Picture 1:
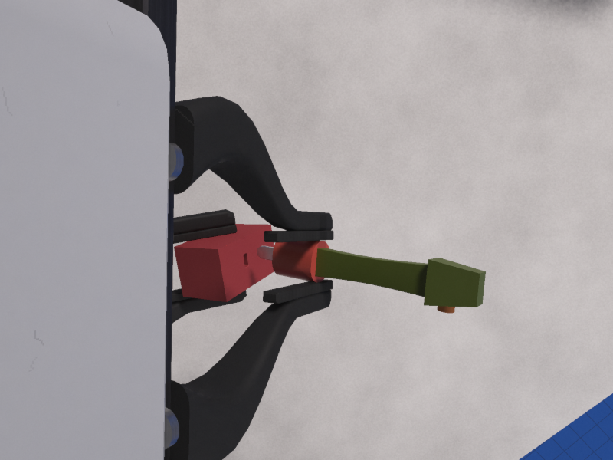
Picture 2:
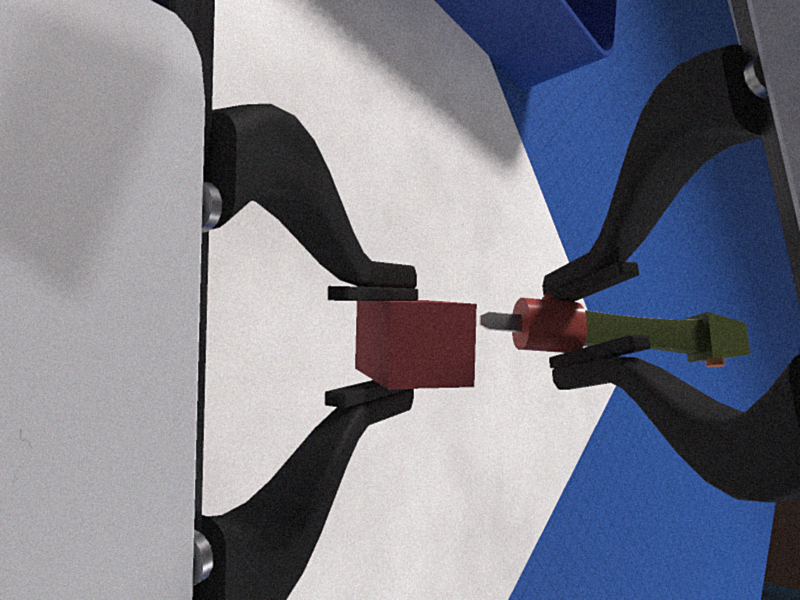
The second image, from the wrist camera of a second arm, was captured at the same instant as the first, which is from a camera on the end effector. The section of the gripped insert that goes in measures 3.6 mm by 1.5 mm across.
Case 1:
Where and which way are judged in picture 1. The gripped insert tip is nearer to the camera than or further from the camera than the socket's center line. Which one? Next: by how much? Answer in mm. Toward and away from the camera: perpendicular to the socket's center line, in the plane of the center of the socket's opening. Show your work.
Picture 1: leading end at [258, 251], socket at [246, 260]
Picture 2: leading end at [480, 320], socket at [452, 336]
Let g be the gap along the axis, d the offset away from picture 1's camera, and s the offset downward in picture 1
s ≈ -2.7 mm
In picture 1 it looks 3.1 mm out along the axis: 0.8 g + 0.6 d + 0.01 s = 3.1
In picture 2 it looks 5.5 mm out along the axis: 0.92 g - 0.37 d + 0.1 s = 5.5
Solving: g = 5.4 mm, d = -2.1 mm
Final answer: nearer, 2.1 mm

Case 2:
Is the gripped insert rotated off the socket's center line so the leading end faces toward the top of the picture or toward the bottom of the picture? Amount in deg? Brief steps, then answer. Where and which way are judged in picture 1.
Leading end at [258, 251]
50 mm back along its center line: [437, 281]
If it were straight, that would be at [444, 261]
The difference has a component of 20.8 px toward the bottom of the picture
At about 4.63 px/mm, that's 20.8 / 4.63 = 4.5 mm
Its rear end leans asin(4.5 / 50) = 5° that way, so its leading end points toward the top of the picture
Final answer: up, 5°

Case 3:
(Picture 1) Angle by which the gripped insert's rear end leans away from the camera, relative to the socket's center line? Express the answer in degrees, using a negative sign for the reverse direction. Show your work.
If it were straight, the gripped insert would be seen about 55° from end-on
It's seen about 51° from end-on
Its rear end leans 55 - 51 = 4° nearer to the camera, so its leading end points further from the camera
Final answer: -4

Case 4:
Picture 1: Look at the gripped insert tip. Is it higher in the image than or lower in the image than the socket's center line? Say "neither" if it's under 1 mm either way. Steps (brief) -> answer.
Leading end at [258, 251], socket at [246, 260]
Gap along the axis ≈ 5.4 mm
Pushed straight in, it lands at [242, 250]
Its miss has a component of 9.5 px toward the top of the picture
Scale that way ≈ 3.53 px/mm
Offset = 9.5 / 3.53 = 2.7 mm
Final answer: higher
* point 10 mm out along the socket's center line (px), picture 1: [275, 262]
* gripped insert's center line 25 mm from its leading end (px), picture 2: [596, 329]
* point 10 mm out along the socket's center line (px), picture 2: [498, 336]
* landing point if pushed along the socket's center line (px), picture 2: [454, 320]

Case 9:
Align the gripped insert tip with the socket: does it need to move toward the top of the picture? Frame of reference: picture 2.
no

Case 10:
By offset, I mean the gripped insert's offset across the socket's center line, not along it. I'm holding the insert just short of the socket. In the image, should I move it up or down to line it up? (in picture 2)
down

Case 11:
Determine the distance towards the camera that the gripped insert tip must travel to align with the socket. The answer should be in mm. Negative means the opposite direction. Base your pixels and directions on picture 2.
-1.2

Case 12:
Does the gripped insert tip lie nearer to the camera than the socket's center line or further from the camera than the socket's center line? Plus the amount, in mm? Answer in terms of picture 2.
nearer, 1.2 mm
